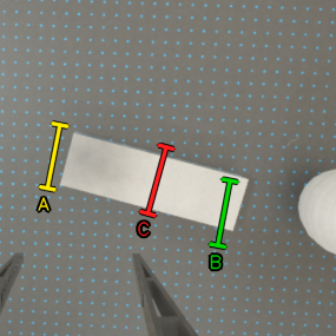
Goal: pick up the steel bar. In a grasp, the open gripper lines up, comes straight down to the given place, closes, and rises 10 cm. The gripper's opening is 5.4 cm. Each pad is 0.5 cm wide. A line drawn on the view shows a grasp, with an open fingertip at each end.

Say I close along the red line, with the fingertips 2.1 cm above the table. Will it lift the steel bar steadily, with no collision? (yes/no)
no
